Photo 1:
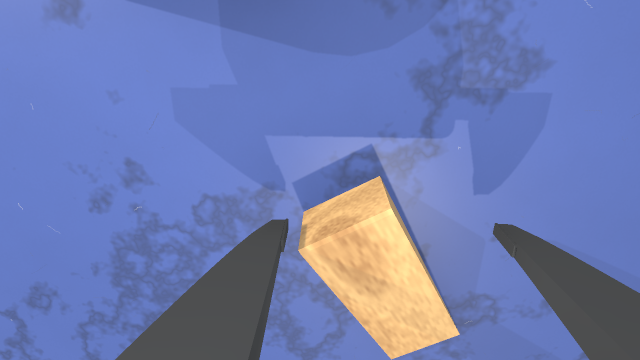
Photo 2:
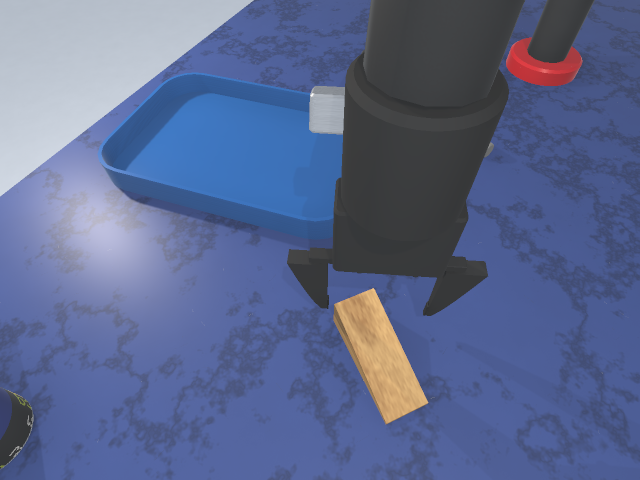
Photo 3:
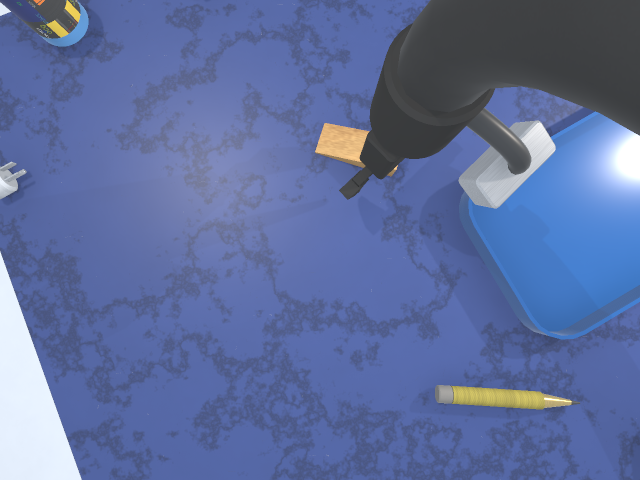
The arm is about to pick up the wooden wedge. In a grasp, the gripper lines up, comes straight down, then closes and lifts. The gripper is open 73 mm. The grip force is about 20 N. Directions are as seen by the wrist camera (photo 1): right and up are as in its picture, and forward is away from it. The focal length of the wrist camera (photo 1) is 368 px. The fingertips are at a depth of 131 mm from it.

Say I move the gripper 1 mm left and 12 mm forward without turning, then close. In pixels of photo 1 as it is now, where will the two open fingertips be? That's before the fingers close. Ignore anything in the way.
(287, 220) and (475, 224)

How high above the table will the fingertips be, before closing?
6 mm

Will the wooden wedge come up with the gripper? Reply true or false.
true
